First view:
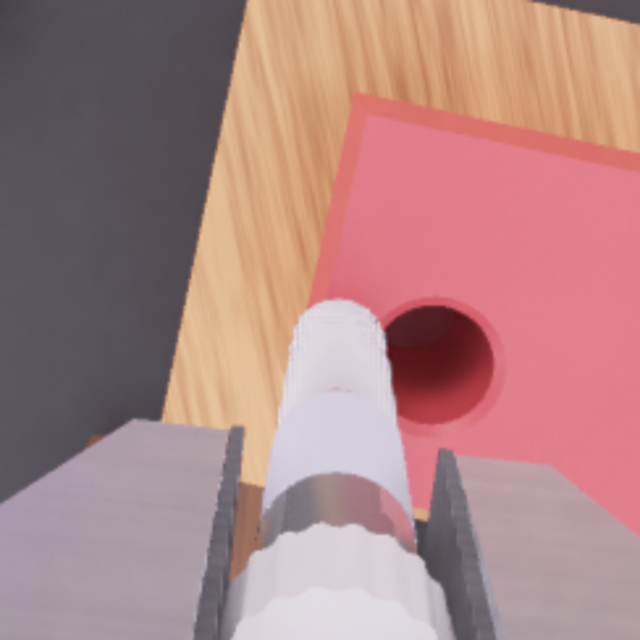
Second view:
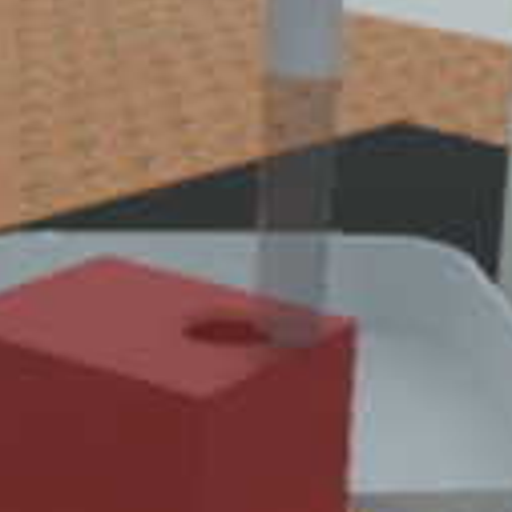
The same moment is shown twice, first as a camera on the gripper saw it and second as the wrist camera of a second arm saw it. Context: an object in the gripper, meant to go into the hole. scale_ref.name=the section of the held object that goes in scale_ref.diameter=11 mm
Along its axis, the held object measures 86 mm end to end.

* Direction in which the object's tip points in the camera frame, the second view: [-0.10, 0.86, 0.51]
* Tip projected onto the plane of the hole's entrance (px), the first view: (338, 340)
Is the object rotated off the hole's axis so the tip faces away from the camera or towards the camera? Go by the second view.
Away
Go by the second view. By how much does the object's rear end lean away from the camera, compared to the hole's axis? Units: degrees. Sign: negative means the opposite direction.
-2
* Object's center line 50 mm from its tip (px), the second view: (303, 17)
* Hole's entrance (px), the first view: (433, 368)
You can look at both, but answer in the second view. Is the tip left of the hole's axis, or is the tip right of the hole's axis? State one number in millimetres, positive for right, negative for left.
9.3
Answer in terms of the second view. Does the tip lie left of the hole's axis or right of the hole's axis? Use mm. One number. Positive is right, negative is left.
9.3
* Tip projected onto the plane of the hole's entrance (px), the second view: (287, 345)
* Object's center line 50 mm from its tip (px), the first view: (336, 484)
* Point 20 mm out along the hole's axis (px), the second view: (232, 208)
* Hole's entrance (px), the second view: (230, 327)
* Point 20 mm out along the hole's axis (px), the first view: (451, 419)
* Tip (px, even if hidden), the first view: (338, 344)
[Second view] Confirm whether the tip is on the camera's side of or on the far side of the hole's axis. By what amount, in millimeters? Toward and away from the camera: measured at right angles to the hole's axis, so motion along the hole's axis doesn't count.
Camera's side, 7.2 mm
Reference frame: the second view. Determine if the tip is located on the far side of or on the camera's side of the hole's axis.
Camera's side
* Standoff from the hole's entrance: 1.8 mm
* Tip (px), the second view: (288, 335)
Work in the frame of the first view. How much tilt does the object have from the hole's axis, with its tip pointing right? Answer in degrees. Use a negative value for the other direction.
1
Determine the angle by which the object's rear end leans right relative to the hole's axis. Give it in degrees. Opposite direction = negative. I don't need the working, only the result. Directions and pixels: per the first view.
-1
